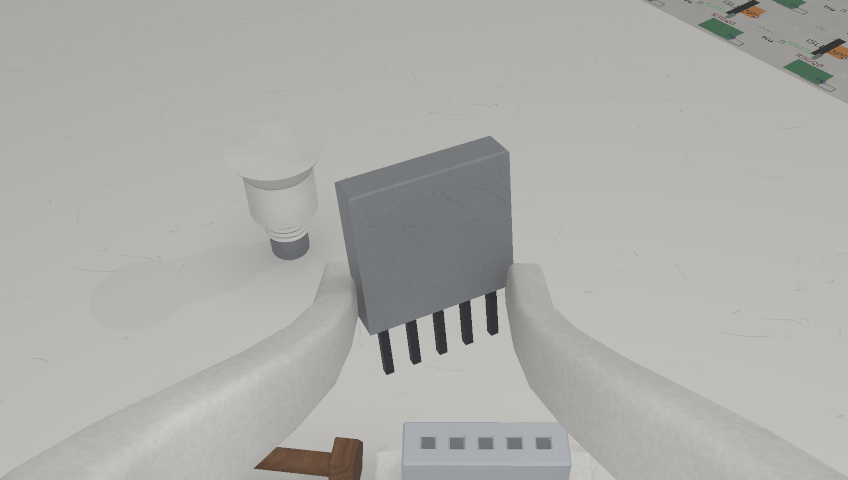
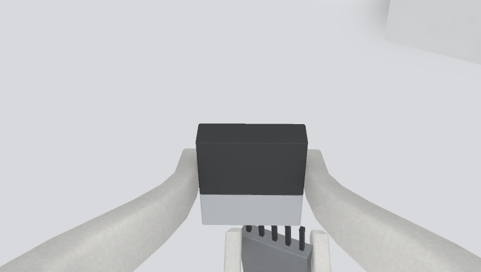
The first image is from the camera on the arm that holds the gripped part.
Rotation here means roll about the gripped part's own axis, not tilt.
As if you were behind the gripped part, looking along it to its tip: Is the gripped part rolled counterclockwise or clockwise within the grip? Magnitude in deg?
Counterclockwise, 25 degrees
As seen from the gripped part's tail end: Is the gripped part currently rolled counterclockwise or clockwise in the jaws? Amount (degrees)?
Counterclockwise, 25 degrees
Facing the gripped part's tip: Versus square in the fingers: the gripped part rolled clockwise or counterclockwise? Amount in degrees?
Clockwise, 25 degrees
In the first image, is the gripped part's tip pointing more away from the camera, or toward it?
Away
